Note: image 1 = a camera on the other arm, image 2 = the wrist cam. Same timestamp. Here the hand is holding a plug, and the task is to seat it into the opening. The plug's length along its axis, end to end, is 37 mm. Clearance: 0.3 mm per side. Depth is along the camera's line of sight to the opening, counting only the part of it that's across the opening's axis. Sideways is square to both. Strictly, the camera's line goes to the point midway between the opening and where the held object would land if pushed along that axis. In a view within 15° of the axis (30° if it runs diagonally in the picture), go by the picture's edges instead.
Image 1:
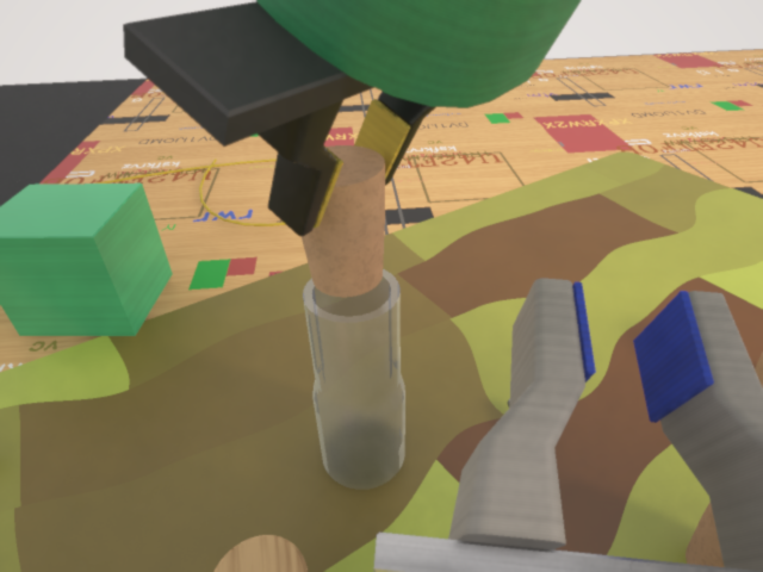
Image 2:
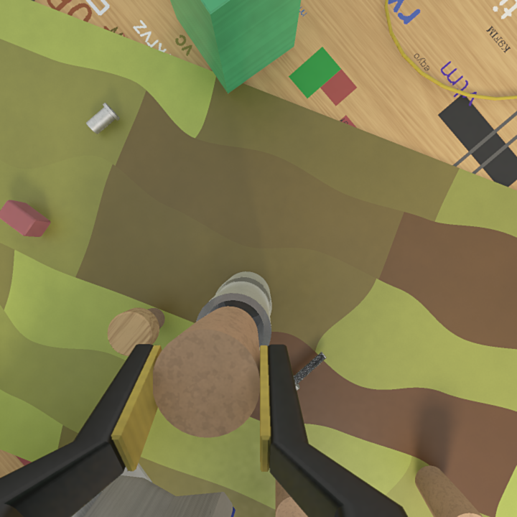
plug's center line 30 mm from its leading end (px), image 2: (211, 370)
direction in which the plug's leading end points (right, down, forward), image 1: [0.04, 0.79, 0.61]

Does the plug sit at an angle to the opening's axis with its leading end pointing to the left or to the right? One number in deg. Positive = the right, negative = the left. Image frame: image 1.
+1

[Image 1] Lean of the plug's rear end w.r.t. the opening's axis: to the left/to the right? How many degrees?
left, 1°
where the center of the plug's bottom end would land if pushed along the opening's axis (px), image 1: (348, 291)

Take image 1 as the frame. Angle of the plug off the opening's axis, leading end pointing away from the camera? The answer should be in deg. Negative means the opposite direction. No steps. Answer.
+1

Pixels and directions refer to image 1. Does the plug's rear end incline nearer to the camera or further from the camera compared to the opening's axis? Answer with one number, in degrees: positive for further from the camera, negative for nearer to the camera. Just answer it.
-1
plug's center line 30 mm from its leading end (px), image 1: (338, 187)
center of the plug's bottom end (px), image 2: (229, 334)
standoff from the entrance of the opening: 6 mm
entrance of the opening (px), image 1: (351, 290)
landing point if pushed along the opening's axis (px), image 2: (231, 329)
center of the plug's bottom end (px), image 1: (347, 274)
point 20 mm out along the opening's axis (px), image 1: (347, 237)
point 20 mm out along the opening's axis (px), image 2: (226, 349)
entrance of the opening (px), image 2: (233, 331)
